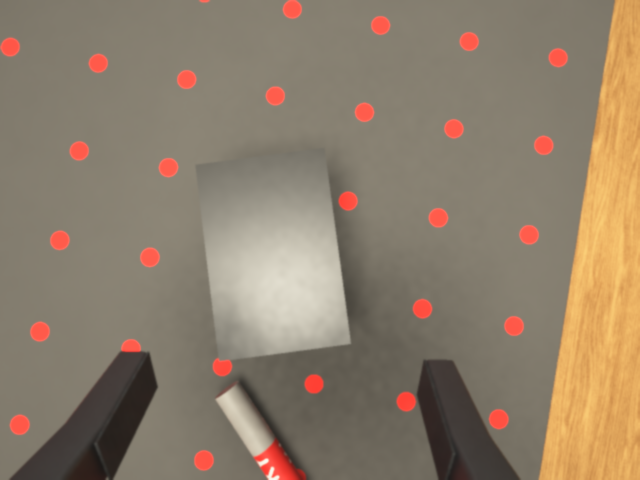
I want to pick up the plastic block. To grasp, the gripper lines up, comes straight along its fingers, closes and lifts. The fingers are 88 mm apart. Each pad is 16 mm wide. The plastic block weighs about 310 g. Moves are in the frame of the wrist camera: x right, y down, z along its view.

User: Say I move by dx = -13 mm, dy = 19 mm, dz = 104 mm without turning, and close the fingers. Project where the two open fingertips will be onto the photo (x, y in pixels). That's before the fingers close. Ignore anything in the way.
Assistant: (208, 342) and (353, 346)

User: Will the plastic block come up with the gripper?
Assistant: No
